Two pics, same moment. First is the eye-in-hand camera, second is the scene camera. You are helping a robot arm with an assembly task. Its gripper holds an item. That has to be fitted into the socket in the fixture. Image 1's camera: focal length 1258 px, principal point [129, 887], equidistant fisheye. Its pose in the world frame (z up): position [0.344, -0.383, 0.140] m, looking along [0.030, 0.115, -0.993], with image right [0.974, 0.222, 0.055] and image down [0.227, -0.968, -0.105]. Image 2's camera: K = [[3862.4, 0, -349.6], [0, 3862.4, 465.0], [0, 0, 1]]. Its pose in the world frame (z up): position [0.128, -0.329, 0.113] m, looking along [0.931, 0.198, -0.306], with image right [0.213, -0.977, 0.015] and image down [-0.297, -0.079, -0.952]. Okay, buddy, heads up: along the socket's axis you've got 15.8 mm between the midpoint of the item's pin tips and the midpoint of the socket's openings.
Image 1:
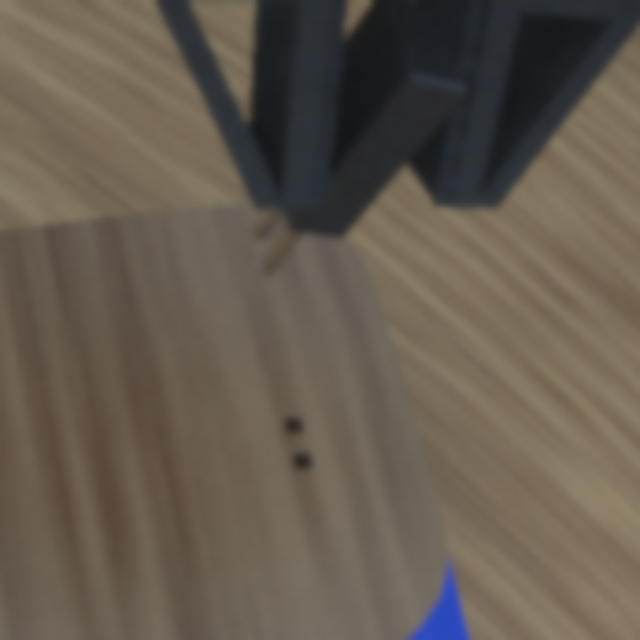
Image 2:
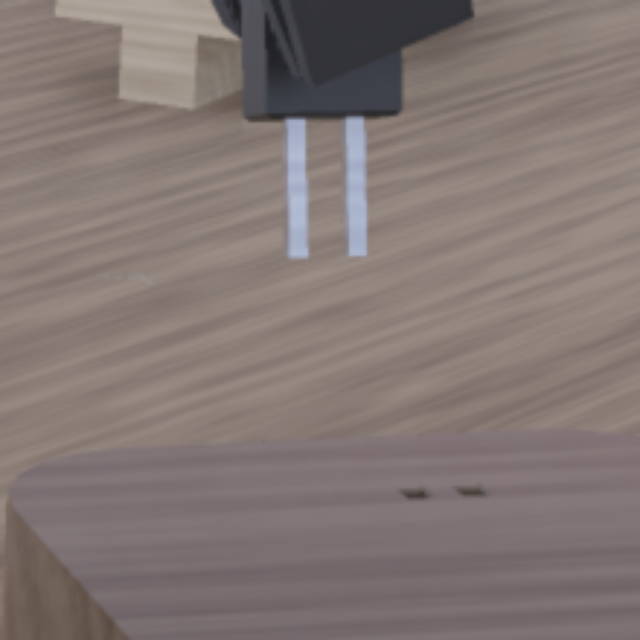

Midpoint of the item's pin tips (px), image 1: [261, 252]
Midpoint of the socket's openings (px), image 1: [298, 441]
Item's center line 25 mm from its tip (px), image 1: [416, 49]
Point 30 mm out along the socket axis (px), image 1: [377, 251]
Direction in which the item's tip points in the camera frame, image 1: [-0.32, 0.14, 0.94]
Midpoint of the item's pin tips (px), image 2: [325, 256]
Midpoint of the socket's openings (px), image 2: [445, 491]
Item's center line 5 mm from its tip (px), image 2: [323, 168]
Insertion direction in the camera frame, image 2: [-0.01, 0.95, 0.31]
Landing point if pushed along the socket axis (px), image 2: [307, 519]
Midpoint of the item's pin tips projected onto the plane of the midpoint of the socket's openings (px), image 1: [235, 349]
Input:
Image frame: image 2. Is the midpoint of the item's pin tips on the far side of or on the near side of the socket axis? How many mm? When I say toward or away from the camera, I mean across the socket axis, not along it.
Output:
Near side, 7 mm
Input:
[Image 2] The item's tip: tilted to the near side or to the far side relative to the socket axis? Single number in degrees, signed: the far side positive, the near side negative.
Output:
-15
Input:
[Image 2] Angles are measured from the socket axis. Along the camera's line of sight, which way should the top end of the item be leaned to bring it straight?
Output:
Toward the camera
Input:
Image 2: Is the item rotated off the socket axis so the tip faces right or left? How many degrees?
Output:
Right, 5 deg
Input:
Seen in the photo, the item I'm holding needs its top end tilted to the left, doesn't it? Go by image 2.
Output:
No
